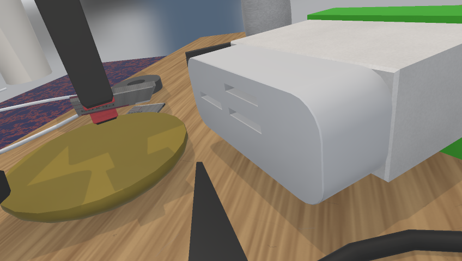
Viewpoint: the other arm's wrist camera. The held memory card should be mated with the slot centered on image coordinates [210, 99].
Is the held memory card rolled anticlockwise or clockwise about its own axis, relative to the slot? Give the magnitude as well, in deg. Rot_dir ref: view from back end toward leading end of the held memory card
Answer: 31° anticlockwise
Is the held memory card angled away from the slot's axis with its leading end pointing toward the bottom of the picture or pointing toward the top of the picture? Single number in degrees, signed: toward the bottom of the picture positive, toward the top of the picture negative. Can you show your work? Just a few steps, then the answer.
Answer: Leading end at x=152, y=91
30 mm back along its center line: x=79, y=106
If it were straight, that would be at x=82, y=113
The difference has a component of 7.5 px toward the top of the picture
At about 2.49 px/mm, that's 7.5 / 2.49 = 3.0 mm
Its back end leans asin(3.0 / 30) = 6° that way, so its leading end points toward the bottom of the picture
So: 6
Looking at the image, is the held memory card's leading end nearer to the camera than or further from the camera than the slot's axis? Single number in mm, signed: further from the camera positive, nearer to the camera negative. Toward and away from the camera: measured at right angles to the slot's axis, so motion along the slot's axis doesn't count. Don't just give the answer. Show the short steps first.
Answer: Leading end at x=152, y=91, slot at x=210, y=99
Gap along the axis ≈ 26.4 mm
Pushed straight in, it lands at x=204, y=75
Its miss has a component of 2.7 px nearer to the camera
Scale that way ≈ 0.68 px/mm
Offset = 2.7 / 0.68 = 4.0 mm
So: -4.0
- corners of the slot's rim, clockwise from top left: x=199, y=90, x=220, y=102, x=222, y=110, x=201, y=97
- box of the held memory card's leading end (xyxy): [148, 80, 156, 101]
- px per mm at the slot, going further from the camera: 0.7
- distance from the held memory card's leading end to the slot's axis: 12.7 mm
